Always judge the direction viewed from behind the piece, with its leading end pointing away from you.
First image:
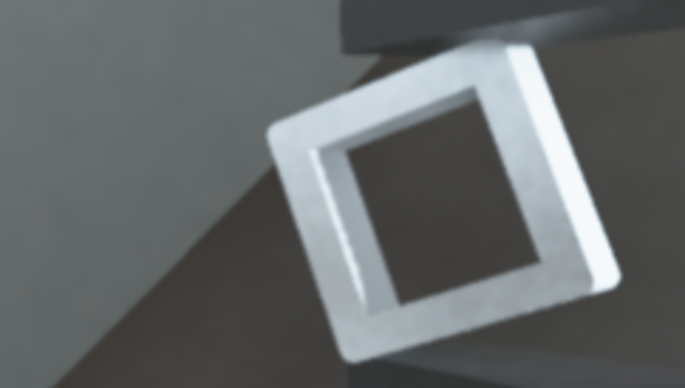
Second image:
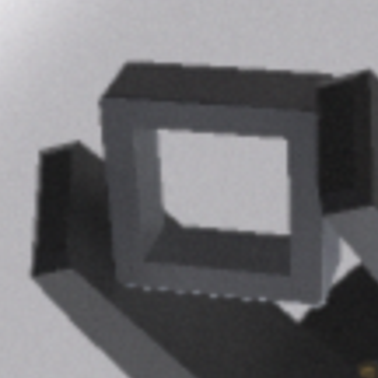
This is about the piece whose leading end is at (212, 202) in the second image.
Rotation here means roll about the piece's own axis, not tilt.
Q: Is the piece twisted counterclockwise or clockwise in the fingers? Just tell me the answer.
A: Counterclockwise
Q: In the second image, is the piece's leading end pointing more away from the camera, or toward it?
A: Toward
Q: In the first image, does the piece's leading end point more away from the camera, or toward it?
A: Away
